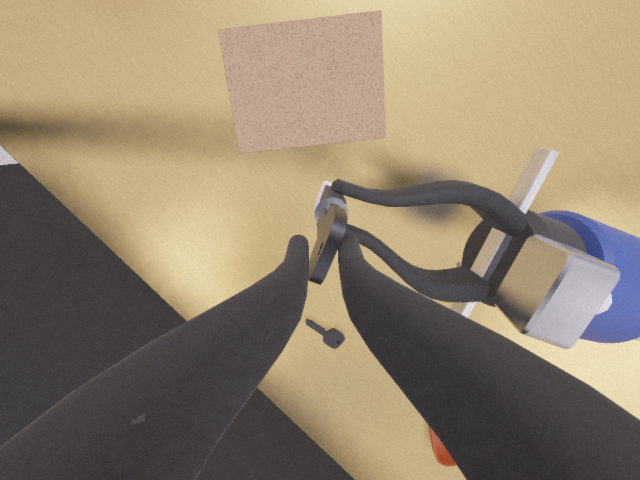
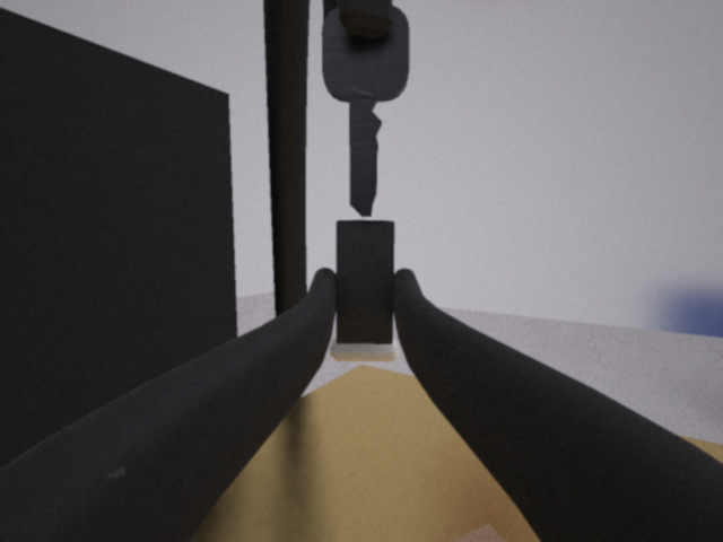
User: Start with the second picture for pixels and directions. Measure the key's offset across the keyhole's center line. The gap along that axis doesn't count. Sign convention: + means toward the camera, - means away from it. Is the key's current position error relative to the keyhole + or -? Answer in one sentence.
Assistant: The error is -.
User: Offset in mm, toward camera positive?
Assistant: -3.5 mm
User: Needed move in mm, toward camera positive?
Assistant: 3.5 mm
